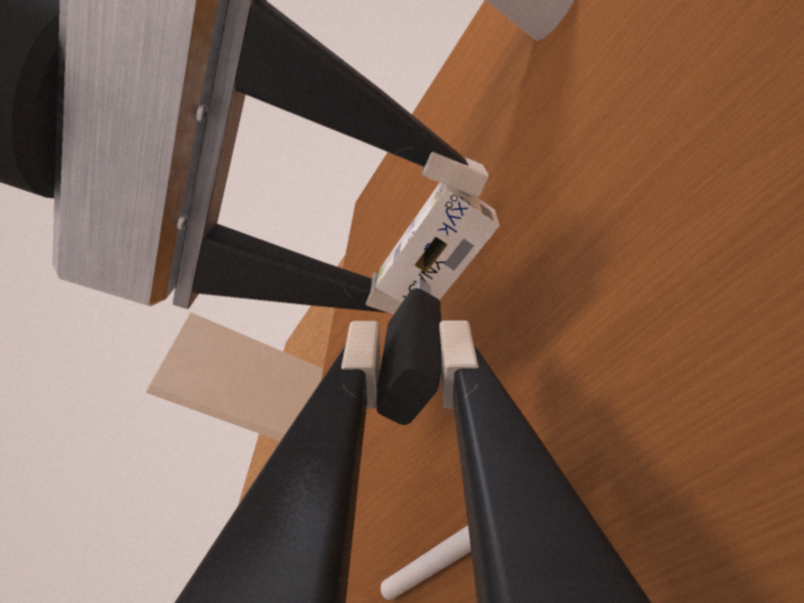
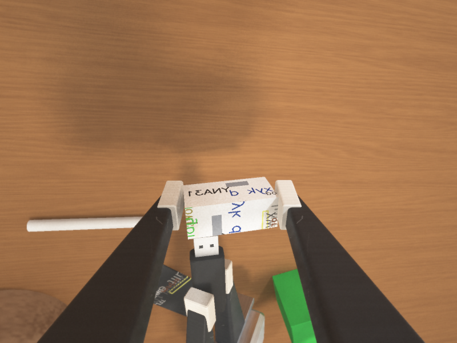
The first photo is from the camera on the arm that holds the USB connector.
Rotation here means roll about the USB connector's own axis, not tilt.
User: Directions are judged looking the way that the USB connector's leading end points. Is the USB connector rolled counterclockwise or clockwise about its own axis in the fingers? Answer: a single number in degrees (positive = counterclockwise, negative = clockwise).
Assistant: -31.5
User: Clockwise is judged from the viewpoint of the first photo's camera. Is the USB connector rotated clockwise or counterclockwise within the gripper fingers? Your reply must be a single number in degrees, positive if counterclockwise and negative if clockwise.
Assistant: -31.5
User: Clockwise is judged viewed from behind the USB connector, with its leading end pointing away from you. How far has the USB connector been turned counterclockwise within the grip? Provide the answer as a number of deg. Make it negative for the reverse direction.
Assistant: -31.5
